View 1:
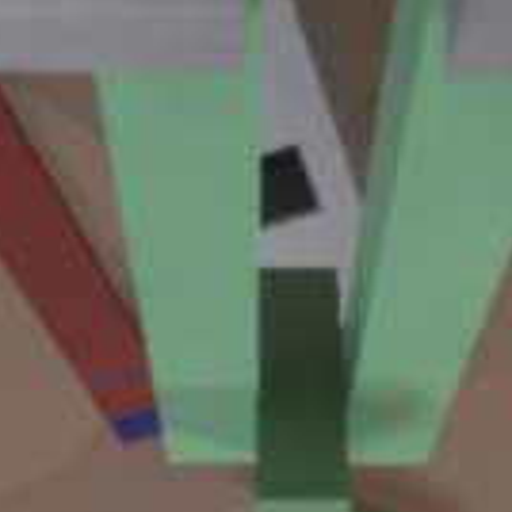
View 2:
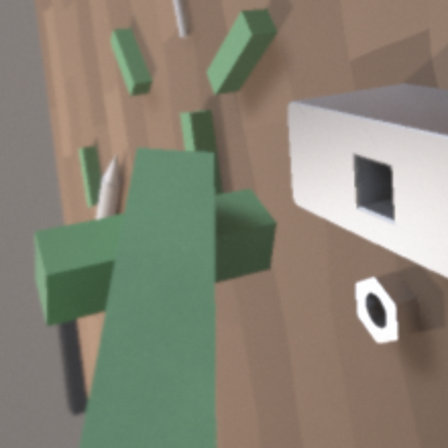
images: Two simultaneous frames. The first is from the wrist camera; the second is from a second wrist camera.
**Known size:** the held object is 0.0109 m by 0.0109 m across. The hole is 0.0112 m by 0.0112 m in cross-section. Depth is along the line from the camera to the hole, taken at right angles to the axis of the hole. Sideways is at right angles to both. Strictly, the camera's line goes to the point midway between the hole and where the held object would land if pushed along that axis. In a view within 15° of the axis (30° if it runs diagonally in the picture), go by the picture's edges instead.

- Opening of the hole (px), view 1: (273, 189)
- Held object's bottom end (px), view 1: (296, 299)
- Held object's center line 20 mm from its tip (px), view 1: (298, 400)
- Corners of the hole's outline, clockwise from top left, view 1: (226, 169), (296, 146), (320, 208), (252, 229)
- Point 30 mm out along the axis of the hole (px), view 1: (272, 311)
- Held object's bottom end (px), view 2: (260, 227)
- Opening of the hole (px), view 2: (373, 188)
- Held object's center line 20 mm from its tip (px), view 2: (163, 250)
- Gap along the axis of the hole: 26.8 mm
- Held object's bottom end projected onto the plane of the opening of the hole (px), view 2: (369, 200)
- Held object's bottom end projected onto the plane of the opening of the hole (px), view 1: (295, 191)
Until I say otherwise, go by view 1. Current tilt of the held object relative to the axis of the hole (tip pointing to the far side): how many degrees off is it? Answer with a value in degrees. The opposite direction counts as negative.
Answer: -2
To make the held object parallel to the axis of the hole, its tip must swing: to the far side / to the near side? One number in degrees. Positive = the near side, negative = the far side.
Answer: -2
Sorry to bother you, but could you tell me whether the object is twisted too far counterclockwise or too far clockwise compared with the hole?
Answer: Clockwise
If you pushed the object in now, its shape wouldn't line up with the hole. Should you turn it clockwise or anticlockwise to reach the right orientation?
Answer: Turn it anticlockwise.
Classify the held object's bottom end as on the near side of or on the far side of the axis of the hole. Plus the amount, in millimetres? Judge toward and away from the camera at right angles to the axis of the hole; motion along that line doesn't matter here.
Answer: Far side, 0.4 mm
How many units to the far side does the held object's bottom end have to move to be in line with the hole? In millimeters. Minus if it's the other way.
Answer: -0.4
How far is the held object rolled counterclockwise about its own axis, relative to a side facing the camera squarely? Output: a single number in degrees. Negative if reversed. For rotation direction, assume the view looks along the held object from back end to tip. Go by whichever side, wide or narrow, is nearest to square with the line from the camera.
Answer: -3
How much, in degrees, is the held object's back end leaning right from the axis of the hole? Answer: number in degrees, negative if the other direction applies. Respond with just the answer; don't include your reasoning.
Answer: 1
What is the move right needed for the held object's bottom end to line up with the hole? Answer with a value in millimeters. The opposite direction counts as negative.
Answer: -3.4
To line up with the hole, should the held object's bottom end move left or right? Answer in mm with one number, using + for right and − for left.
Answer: -3.4
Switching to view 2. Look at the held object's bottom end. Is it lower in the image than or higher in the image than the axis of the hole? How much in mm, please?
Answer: Lower, 2.2 mm
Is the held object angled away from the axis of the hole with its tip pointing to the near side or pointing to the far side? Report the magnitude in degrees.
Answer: Near side, 2°
